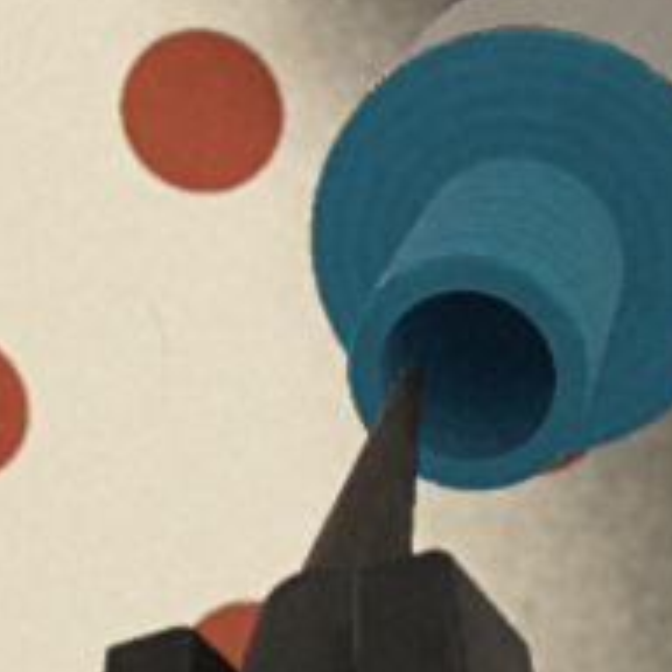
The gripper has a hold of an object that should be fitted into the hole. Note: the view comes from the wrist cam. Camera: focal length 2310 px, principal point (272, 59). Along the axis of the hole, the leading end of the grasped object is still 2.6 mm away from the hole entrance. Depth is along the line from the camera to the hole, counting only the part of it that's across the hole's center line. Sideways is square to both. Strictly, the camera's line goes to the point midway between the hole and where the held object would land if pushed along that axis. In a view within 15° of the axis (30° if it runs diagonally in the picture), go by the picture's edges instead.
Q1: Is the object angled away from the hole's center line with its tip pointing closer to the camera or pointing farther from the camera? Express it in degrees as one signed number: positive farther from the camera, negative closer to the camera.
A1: -10

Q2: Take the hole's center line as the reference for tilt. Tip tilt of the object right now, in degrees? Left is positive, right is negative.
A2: +6°

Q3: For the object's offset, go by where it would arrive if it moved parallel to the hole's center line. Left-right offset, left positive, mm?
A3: 3 mm

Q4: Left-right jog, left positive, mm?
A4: -3 mm

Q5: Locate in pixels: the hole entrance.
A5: (467, 376)

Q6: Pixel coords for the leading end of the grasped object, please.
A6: (412, 371)

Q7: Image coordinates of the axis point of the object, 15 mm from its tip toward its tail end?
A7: (377, 501)

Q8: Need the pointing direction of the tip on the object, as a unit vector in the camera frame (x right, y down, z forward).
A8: [0.19, -0.38, 0.90]

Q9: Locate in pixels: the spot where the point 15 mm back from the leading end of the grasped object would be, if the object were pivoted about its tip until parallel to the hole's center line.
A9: (371, 452)

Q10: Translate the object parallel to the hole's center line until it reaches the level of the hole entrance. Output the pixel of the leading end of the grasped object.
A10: (419, 359)

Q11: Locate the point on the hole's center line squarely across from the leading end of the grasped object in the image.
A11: (461, 388)
